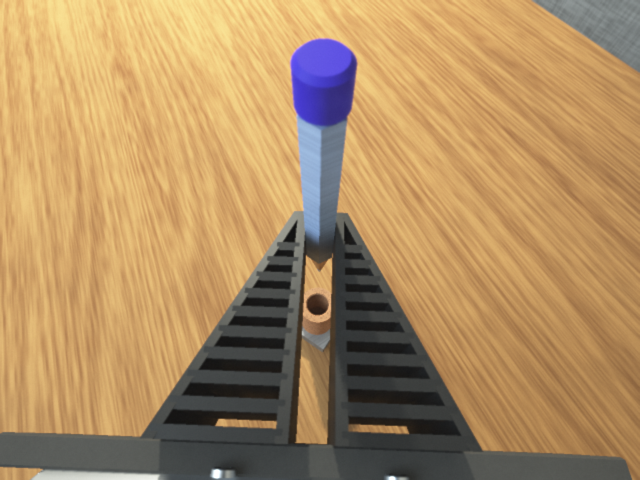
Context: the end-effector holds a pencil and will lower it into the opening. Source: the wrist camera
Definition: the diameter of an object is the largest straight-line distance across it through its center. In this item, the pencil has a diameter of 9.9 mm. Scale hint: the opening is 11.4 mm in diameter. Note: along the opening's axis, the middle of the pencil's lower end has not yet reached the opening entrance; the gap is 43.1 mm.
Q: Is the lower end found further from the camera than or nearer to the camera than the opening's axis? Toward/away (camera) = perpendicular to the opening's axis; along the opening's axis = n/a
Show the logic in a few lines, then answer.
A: Lower end at (319, 270), opening at (317, 304)
Gap along the axis ≈ 43.1 mm
Pushed straight in, it lands at (317, 306)
Its miss has a component of 2.1 px nearer to the camera
Scale that way ≈ 1.87 px/mm
Offset = 2.1 / 1.87 = 1.1 mm
Answer: Nearer
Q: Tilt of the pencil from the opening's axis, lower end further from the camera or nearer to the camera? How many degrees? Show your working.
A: Lower end at (319, 270)
50 mm back along its center line: (320, 211)
If it were straight, that would be at (322, 193)
The difference has a component of 17.0 px nearer to the camera
At about 2.96 px/mm, that's 17.0 / 2.96 = 5.7 mm
Its top leans asin(5.7 / 50) = 7° that way, so its lower end points further from the camera
Answer: Further, 7 deg
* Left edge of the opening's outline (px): (306, 303)
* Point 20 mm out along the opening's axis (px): (318, 289)
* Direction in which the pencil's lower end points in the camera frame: [-0.01, 0.40, 0.92]
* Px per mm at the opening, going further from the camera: 1.9
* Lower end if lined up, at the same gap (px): (319, 268)
